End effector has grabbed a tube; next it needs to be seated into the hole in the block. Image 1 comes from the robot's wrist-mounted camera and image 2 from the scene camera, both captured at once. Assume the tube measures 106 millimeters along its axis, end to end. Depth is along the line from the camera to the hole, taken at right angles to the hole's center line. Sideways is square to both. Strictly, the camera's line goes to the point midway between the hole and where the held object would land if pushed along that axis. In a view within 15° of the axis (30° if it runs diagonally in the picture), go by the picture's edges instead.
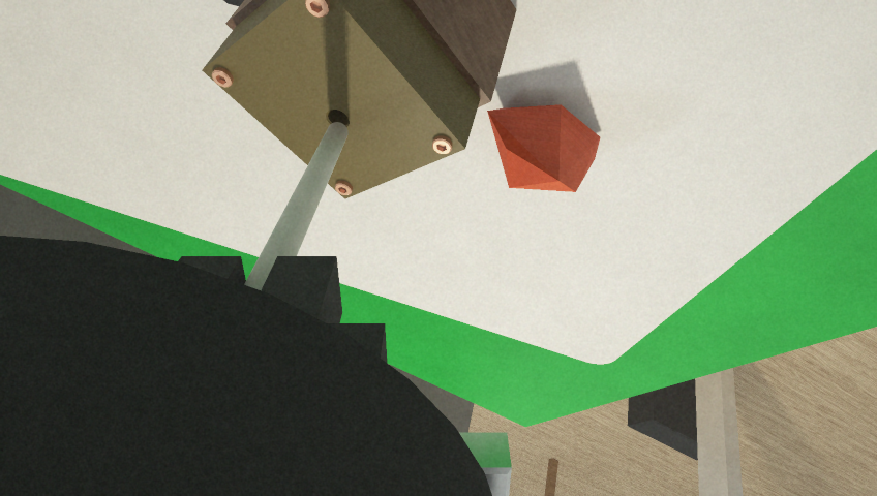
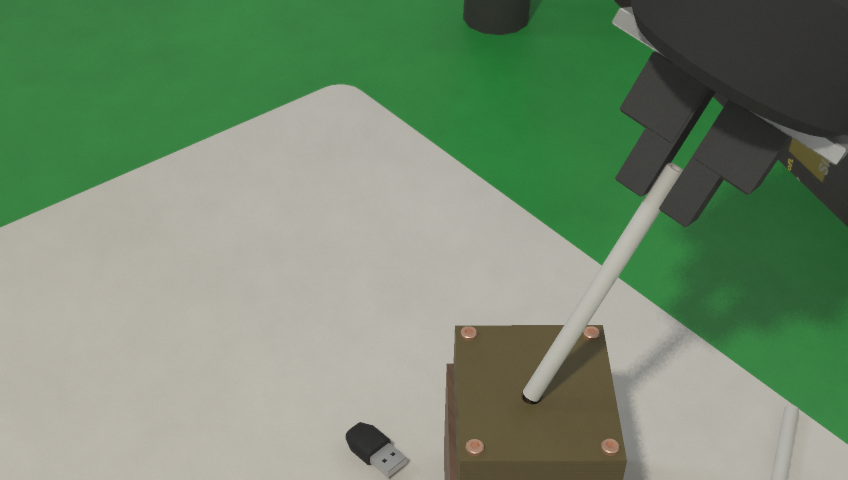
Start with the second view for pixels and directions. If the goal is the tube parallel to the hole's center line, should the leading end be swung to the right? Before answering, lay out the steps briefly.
Leading end at (531, 395)
50 mm back along its center line: (595, 294)
If it were straight, that would be at (541, 302)
The difference has a component of 53.6 px to the right
At about 2.83 px/mm, that's 53.6 / 2.83 = 18.9 mm
Its rear end leans asin(18.9 / 50) = 22° that way, so its leading end points to the left
=> yes
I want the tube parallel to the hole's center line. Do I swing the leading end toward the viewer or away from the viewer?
away
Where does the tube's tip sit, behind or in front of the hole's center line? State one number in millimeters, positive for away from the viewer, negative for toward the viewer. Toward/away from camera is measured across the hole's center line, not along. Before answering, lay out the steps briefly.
The second view: leading end at (531, 395), hole at (531, 396)
The first view: leading end at (337, 132), hole at (337, 119)
Let g be the gap along the axis, d the offset away from the second view's camera, and s the offset to the right in the second view
s ≈ -0.4 mm
In the second view it looks 0.3 mm out along the axis: 0.65 g + 0.76 d = 0.3
In the first view it looks 3.8 mm out along the axis: 0.73 g - 0.38 d - 0.57 s = 3.8
Solving: g = 3.5 mm, d = -2.6 mm
=> -2.6
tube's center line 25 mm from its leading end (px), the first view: (325, 158)
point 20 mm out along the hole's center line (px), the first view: (316, 160)
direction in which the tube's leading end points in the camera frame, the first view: [0.00, -0.50, 0.86]
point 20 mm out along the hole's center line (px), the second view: (535, 361)
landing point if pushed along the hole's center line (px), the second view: (530, 401)
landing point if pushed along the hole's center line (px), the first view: (341, 125)
